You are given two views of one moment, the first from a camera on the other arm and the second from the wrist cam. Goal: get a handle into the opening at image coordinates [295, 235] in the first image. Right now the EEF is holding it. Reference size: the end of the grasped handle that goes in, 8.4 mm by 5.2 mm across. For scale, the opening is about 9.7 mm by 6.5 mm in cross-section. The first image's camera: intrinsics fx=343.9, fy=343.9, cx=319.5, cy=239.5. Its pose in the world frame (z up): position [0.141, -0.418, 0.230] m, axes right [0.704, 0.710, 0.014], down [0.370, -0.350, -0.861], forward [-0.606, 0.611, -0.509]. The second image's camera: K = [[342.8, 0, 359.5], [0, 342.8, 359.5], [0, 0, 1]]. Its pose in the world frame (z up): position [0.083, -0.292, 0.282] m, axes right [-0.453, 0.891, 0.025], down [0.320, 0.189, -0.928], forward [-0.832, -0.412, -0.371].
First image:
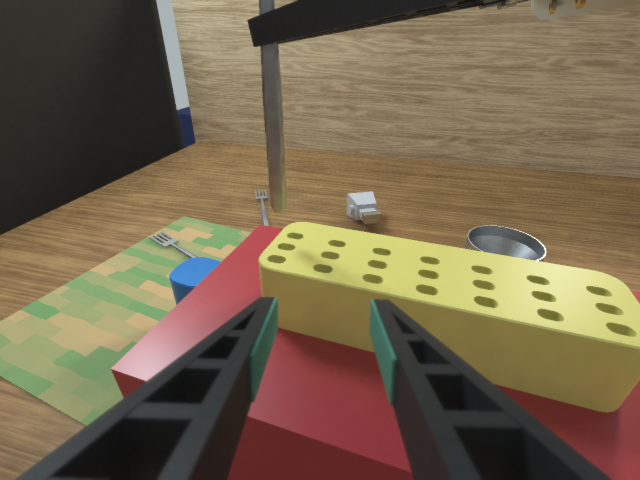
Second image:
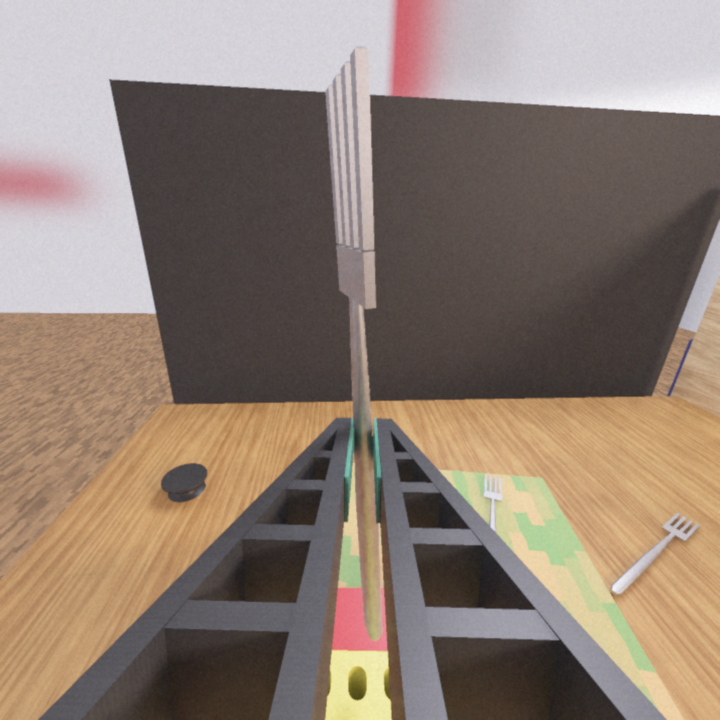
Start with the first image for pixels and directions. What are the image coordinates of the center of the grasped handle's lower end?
(279,211)
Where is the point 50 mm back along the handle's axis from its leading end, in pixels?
(273,112)
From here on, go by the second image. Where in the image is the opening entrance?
(393,683)
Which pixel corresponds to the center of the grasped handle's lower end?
(373,632)
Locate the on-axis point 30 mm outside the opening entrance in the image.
(398,628)
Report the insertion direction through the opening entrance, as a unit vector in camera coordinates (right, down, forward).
[-0.02, 0.93, 0.37]
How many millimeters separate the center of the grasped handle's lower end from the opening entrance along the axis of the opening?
18 mm
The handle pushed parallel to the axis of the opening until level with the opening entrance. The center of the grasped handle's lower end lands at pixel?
(371,663)
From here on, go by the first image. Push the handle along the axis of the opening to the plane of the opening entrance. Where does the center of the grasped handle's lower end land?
(280,240)
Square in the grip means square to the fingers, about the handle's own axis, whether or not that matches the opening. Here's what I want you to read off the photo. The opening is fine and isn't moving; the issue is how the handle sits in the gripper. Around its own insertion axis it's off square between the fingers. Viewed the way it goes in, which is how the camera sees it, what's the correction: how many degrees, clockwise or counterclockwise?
19 degrees clockwise
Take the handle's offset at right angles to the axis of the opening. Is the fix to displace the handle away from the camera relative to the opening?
Yes
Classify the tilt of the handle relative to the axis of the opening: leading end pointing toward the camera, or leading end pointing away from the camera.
Away
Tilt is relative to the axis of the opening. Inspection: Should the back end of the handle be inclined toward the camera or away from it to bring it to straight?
The back end should be inclined 4° away from the camera.
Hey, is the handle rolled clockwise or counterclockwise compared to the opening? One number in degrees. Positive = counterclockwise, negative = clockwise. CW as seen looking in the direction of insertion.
18
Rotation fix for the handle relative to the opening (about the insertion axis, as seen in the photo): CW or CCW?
CW
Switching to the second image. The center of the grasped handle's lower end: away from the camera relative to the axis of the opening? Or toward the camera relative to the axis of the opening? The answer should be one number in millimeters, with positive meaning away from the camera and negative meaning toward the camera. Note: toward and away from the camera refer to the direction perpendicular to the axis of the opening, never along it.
4
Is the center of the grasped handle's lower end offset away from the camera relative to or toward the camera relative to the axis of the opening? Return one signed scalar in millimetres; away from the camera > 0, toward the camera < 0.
4
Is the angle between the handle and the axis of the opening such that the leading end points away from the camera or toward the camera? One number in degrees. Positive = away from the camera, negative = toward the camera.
2
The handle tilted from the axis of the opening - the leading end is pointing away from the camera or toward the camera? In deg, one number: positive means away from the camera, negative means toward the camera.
2
